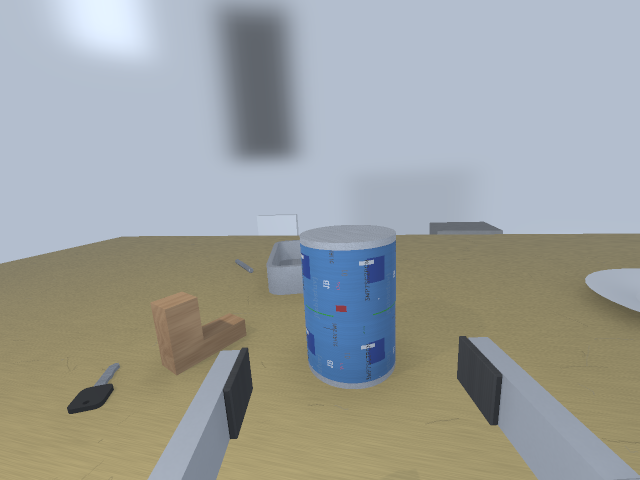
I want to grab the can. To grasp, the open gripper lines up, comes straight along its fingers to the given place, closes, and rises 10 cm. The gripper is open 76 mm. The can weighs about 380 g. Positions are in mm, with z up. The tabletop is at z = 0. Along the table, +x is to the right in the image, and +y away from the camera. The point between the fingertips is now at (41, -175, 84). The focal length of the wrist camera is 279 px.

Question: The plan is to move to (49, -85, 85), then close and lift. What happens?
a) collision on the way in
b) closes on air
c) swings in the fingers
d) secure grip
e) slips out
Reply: e

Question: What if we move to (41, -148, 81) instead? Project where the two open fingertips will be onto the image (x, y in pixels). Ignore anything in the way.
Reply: (267, 336) and (430, 327)

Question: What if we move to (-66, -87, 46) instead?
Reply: (135, 341) and (243, 336)
